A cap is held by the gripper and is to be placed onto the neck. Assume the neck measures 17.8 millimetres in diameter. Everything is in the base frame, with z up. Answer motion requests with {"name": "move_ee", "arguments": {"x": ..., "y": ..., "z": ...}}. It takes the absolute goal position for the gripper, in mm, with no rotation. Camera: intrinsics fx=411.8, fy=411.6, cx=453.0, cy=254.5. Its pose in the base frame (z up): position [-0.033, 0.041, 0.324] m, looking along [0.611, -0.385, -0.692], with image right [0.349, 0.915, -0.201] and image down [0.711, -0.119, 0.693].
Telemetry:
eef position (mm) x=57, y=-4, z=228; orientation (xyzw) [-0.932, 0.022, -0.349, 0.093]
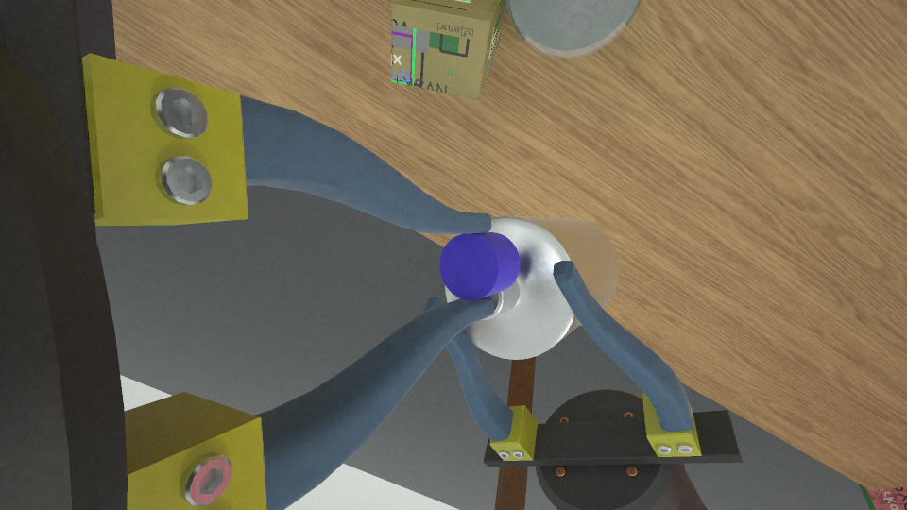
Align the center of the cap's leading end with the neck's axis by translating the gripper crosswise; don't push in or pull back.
{"name": "move_ee", "arguments": {"x": 67, "y": -12, "z": 235}}
